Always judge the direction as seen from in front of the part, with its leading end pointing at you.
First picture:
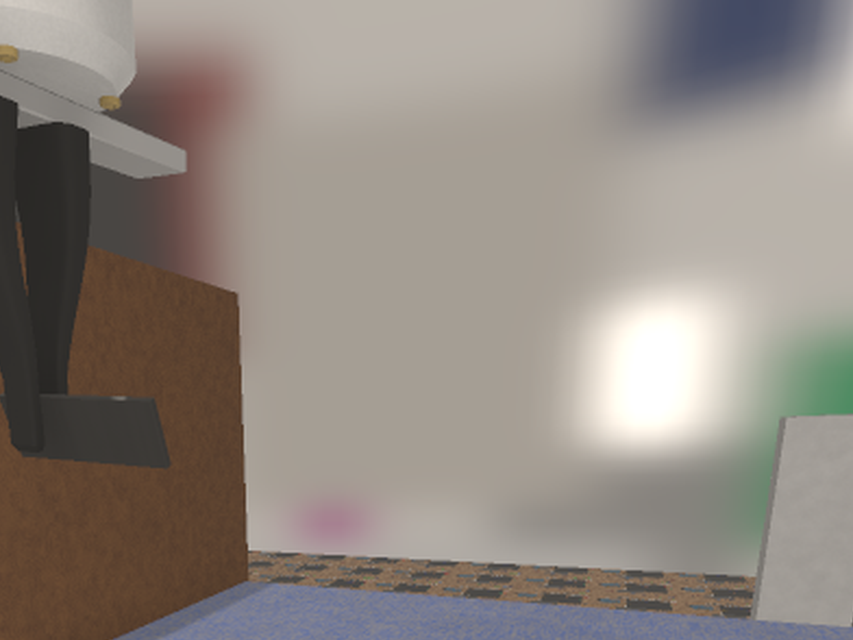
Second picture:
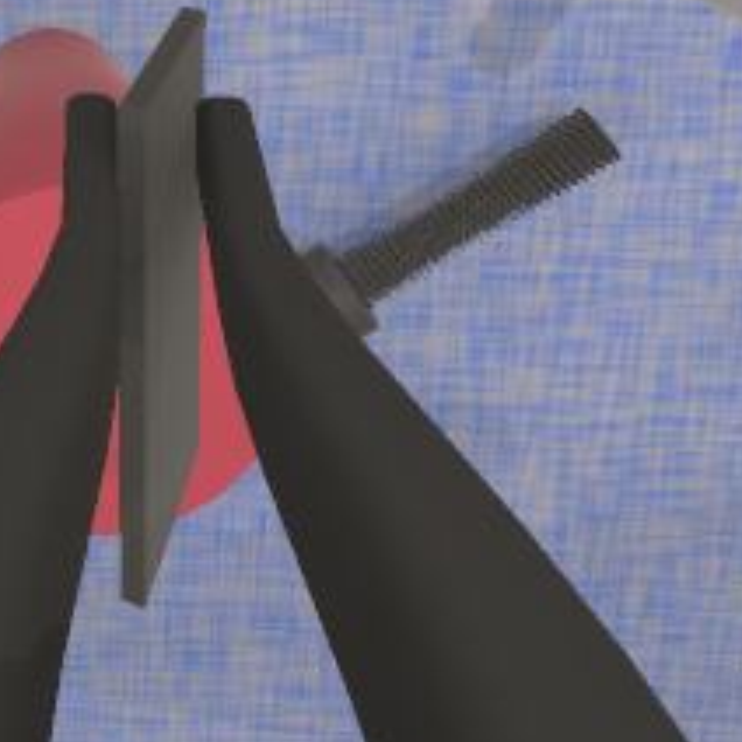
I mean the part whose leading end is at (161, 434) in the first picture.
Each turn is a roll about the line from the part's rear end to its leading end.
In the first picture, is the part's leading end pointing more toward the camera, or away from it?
toward

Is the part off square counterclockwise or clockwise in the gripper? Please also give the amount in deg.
counterclockwise, 20°
